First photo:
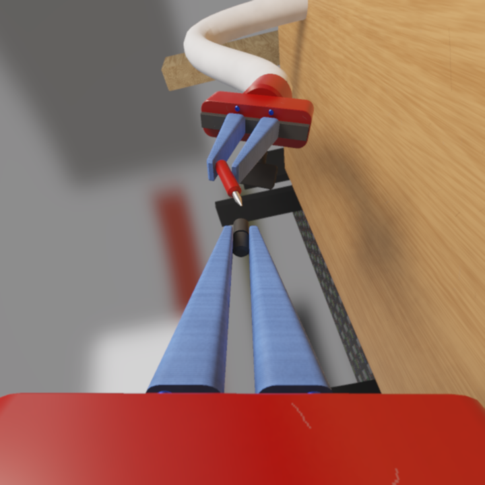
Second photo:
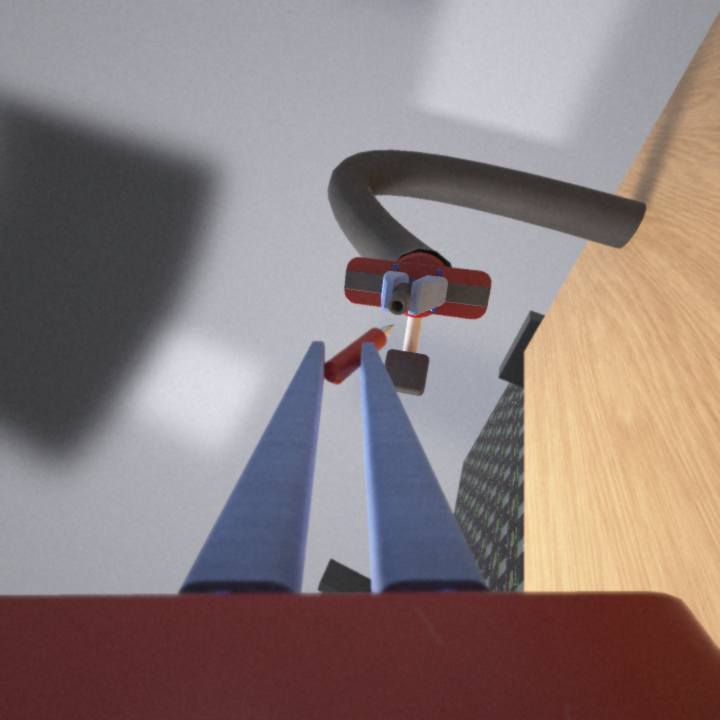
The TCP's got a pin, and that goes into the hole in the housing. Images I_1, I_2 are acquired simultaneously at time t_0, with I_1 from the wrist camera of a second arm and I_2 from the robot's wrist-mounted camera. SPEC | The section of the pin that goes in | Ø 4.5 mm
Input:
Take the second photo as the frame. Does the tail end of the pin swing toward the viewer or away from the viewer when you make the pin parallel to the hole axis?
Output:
toward
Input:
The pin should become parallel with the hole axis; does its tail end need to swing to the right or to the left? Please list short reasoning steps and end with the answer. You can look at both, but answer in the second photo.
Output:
Tip at (393, 325)
50 mm back along its center line: (330, 374)
If it were straight, that would be at (371, 382)
The difference has a component of 41.2 px to the left
At about 2.68 px/mm, that's 41.2 / 2.68 = 15.4 mm
Its tail end leans asin(15.4 / 50) = 18° that way, so its tip points to the right
So: right
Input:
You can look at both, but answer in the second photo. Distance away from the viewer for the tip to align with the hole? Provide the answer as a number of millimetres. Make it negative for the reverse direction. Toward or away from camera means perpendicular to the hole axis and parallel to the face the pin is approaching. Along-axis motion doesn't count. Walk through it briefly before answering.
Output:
The second photo: tip at (393, 325), hole at (397, 306)
The first photo: tip at (241, 205), hole at (241, 224)
Let g be the gap along the axis, d the offset away from the second photo's camera, and s the offset to the right in the second photo
s ≈ 1.4 mm
In the second photo it looks 9.2 mm out along the axis: 0.4 g + 0.92 d - 0.01 s = 9.2
In the first photo it looks 11.8 mm out along the axis: 0.69 g + 0.7 d + 0.18 s = 11.8
Solving: g = 11.8 mm, d = 4.9 mm
So: -4.9
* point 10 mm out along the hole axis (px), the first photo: (241, 213)
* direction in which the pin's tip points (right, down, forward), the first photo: [0.33, 0.71, -0.62]
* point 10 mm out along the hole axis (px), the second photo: (394, 314)
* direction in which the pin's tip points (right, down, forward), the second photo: [0.54, -0.43, 0.72]
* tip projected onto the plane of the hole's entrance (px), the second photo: (396, 315)
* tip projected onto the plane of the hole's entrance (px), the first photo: (241, 218)
